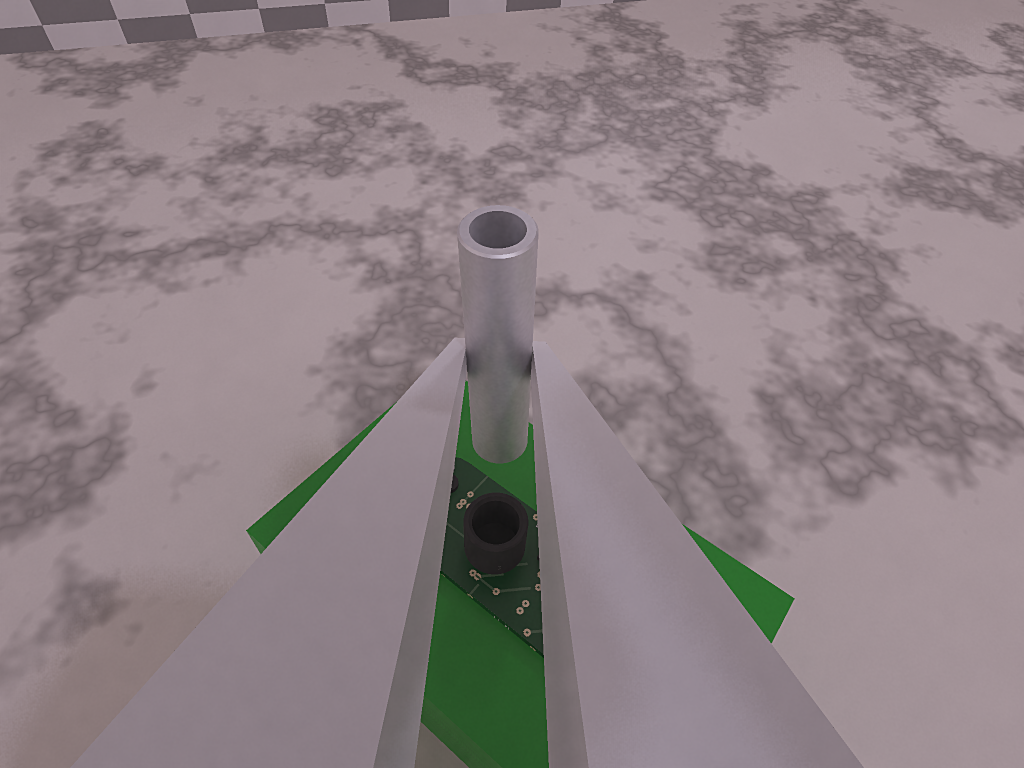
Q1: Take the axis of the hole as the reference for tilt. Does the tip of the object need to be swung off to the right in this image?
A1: No.
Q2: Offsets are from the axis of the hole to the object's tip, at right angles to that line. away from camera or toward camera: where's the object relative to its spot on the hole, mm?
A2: away from camera, 2.0 mm
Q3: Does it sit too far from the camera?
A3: Yes.
